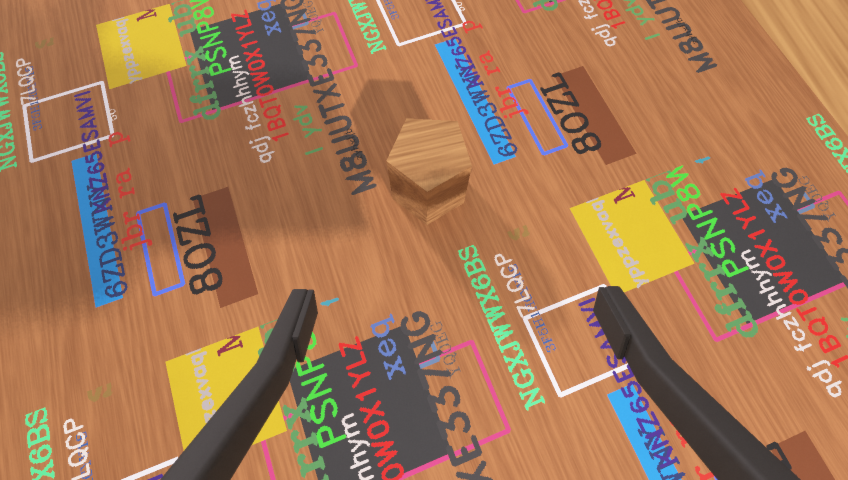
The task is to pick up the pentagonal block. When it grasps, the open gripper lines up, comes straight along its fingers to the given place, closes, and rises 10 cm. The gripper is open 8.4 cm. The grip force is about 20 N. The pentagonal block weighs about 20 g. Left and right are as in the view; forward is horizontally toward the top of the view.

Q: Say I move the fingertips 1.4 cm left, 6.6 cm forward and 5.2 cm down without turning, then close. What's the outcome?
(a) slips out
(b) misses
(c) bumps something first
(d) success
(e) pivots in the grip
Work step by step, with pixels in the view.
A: Open fingertips: [321, 178] and [505, 176]
Their height above the table: 2.2 cm
Way in: clear.
The fingers overlap it by 2.3 cm from their tips.
Width at the pads: 3.4 cm
Once gripped, the pads press on it head-on.
Weight: about 20 g
Center of mass: [429, 172]
The pads can hold that.
Answer: d

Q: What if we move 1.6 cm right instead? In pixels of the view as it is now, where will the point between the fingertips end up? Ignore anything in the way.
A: [509, 299]

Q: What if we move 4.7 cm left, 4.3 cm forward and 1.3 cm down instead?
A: [318, 188]
